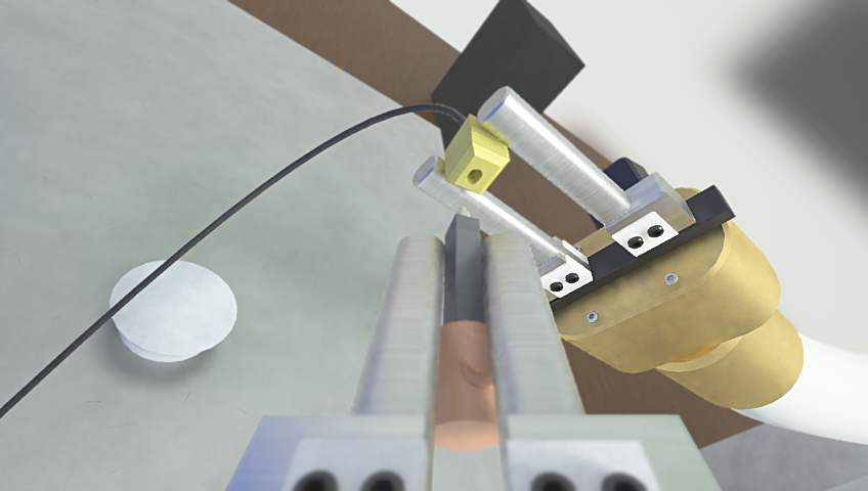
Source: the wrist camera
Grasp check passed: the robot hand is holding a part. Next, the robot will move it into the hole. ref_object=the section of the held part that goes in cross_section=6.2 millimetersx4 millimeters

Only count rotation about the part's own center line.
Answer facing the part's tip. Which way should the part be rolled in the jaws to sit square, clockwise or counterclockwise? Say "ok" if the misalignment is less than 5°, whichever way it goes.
Clockwise
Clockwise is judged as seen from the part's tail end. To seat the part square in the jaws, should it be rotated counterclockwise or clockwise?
Counterclockwise
